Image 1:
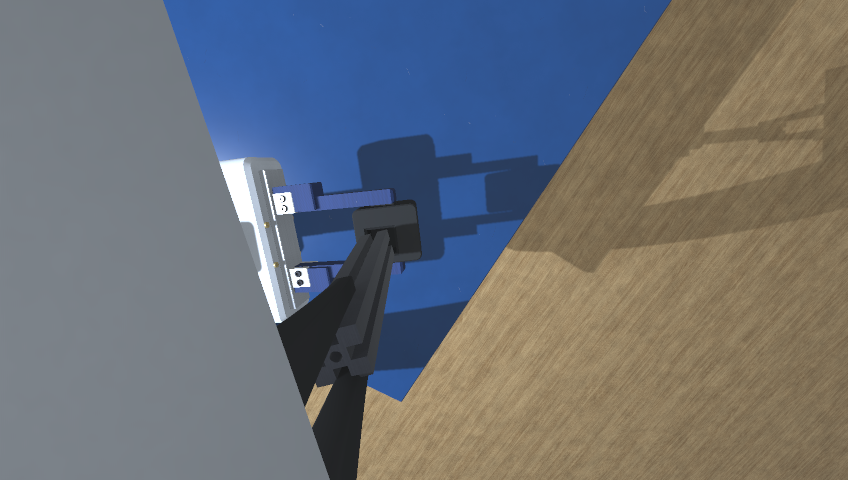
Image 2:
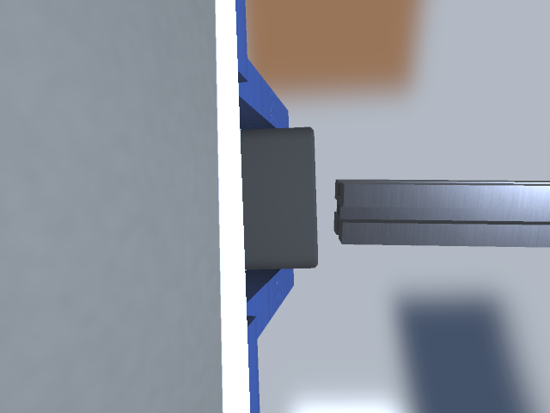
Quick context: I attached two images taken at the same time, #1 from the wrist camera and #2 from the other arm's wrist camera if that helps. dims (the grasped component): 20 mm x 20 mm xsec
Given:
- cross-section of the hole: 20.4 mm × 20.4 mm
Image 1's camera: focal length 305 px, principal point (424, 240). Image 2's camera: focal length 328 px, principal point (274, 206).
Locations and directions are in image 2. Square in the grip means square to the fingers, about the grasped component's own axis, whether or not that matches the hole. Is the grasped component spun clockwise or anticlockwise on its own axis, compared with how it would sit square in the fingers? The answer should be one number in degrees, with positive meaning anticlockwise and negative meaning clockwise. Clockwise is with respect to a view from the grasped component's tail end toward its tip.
2

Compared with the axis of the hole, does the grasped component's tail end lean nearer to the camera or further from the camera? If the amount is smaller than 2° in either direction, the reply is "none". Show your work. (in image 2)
Tip at (338, 209)
50 mm back along its center line: (481, 211)
If it were straight, that would be at (482, 204)
The difference has a component of 0.3 px further from the camera
At about 1.68 px/mm, that's 0.3 / 1.68 = 0.2 mm
Its tail end leans asin(0.2 / 50) = 0° that way
Answer: none

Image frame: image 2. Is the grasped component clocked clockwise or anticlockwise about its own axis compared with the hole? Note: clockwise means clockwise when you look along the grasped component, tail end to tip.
anticlockwise

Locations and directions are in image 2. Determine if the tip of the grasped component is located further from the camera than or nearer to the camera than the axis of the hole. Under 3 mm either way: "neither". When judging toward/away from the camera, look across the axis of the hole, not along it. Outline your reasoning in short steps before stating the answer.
Image 2: tip at (338, 209), hole at (312, 210)
Image 1: tip at (377, 245), hole at (381, 242)
Let g be the gap along the axis, d the offset away from image 2's camera, and s the offset downward in image 2
s ≈ 0.1 mm
In image 2 it looks 9.3 mm out along the axis: 1.0 g - 0.07 d = 9.3
In image 1 it looks -1.8 mm across the axis (right is positive): 0.88 d + 0.48 s = -1.8
Solving: g = 9.2 mm, d = -2.1 mm
Answer: neither

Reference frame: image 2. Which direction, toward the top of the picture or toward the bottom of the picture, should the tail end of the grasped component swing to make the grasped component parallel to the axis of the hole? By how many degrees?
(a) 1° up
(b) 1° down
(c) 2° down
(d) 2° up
d

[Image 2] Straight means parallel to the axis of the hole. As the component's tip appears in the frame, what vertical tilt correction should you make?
Tip tilted down

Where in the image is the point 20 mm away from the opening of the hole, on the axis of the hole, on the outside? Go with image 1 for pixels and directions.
(378, 248)

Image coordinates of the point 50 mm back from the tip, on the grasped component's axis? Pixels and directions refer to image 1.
(368, 269)

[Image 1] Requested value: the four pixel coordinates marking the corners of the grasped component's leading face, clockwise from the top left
(360, 236), (387, 229), (394, 254), (368, 260)

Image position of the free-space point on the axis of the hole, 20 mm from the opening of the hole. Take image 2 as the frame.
(367, 208)

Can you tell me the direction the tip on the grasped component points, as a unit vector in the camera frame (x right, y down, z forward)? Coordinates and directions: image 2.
[-1.00, -0.01, 0.04]

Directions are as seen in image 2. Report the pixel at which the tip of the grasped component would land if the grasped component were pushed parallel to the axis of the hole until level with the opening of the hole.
(312, 210)

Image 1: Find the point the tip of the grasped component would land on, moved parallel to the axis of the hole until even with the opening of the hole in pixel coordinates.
(379, 242)
